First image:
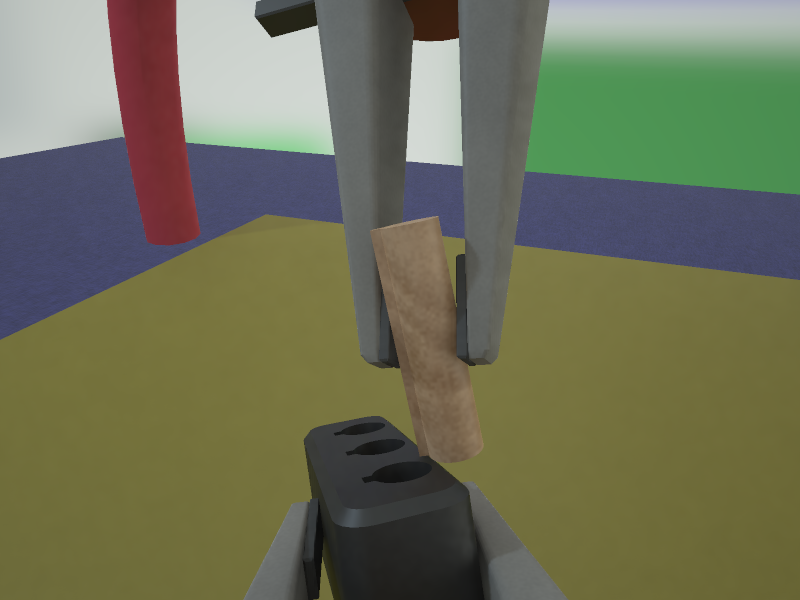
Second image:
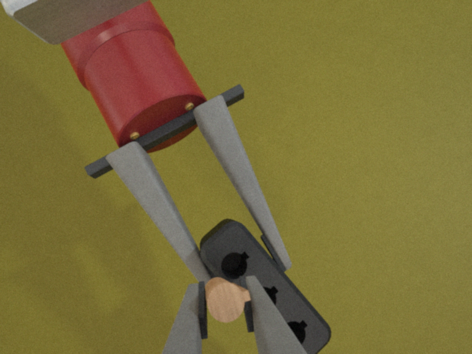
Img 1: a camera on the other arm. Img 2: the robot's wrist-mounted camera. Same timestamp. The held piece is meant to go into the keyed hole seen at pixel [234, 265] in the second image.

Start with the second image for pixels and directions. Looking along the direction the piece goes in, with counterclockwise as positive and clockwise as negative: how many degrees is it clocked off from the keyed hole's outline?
-26°

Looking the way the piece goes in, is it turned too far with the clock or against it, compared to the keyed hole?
With it

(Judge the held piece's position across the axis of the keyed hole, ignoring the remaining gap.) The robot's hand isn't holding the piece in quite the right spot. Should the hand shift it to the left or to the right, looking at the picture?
It should shift it to the right.

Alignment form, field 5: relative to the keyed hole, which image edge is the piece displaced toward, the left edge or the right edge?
Left edge

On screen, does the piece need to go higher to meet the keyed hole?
Yes

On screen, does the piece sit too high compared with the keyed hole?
No

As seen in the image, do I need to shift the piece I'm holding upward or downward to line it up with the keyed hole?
upward

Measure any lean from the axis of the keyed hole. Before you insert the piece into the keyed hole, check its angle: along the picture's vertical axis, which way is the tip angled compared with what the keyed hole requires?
Down
